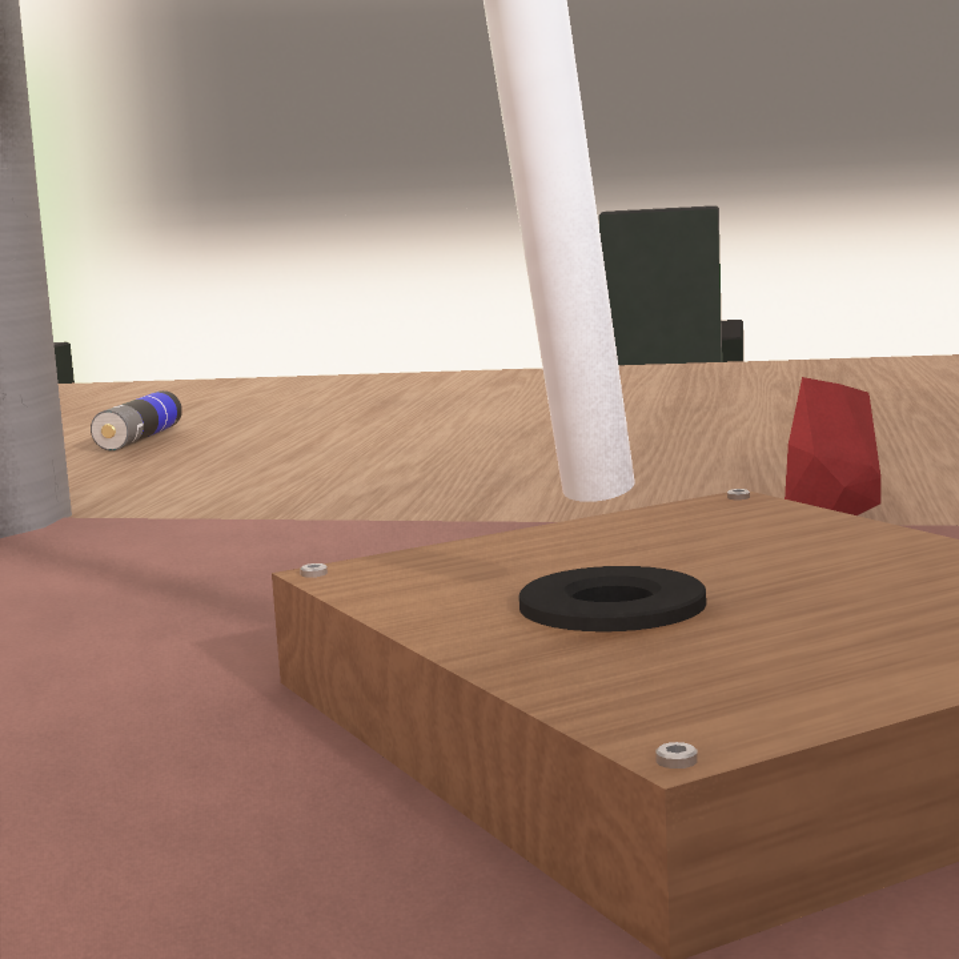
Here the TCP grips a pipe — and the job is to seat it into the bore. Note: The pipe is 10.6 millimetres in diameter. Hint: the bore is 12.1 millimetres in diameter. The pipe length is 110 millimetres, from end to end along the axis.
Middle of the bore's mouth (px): [611, 588]
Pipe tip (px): [598, 486]
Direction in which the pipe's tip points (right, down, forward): [0.17, 0.91, 0.38]
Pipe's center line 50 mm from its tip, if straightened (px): [584, 134]
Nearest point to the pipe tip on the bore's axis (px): [607, 484]
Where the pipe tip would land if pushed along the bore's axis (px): [602, 591]
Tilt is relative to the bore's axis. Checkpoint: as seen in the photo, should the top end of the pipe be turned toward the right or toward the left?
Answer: right
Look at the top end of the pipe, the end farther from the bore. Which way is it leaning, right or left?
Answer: Left
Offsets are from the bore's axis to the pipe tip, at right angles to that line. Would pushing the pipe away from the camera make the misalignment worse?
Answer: No
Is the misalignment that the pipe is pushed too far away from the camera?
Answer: No
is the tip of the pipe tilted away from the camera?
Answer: yes
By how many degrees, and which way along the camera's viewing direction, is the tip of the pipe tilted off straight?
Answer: 12° away from the camera
